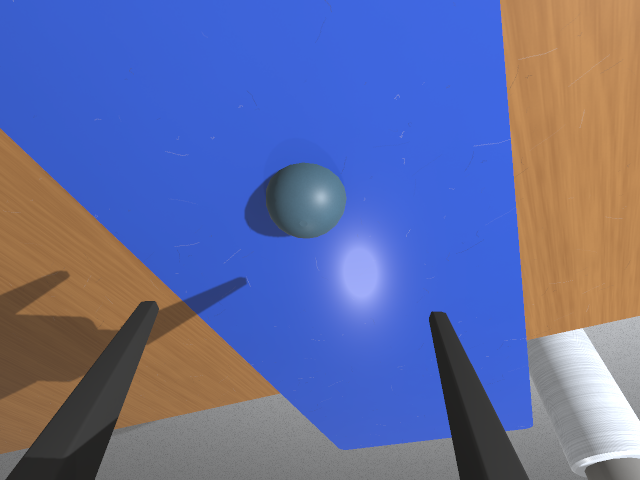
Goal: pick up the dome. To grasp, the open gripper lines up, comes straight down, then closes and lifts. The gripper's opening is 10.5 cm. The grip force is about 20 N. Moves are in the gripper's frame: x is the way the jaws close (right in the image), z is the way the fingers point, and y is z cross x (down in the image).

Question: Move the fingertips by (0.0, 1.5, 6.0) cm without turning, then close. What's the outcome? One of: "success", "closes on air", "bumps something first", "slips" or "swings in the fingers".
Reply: slips

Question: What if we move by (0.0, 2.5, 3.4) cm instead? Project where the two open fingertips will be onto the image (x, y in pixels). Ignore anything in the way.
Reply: (197, 282) and (405, 290)

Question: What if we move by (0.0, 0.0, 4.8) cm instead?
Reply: (193, 225) and (409, 233)

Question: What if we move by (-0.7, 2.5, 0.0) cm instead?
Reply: (157, 339) and (400, 348)

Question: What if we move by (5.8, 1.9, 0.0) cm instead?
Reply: (307, 338) and (557, 348)

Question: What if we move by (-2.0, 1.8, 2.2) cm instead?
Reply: (143, 289) and (369, 297)

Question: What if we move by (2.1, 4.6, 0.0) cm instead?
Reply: (229, 367) and (452, 375)

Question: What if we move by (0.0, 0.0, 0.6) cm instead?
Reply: (163, 292) and (426, 301)
